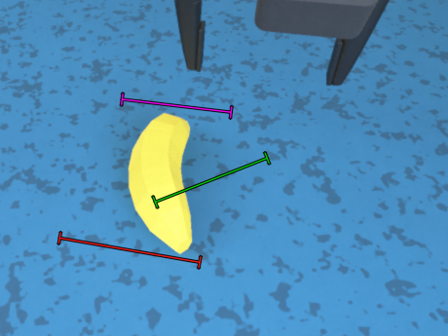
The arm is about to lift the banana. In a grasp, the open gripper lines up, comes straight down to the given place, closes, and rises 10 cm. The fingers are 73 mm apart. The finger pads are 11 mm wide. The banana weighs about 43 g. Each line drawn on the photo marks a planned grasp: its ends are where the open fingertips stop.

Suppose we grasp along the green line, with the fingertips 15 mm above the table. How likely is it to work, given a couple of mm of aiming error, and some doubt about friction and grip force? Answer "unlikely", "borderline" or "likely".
unlikely
